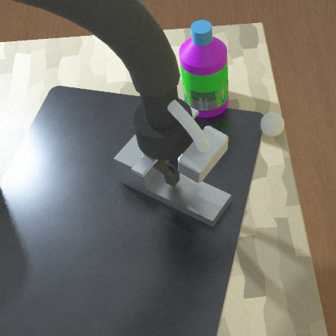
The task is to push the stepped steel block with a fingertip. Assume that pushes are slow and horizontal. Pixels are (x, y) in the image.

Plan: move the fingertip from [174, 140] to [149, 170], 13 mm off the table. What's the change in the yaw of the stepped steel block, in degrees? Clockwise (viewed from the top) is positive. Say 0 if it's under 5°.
-21
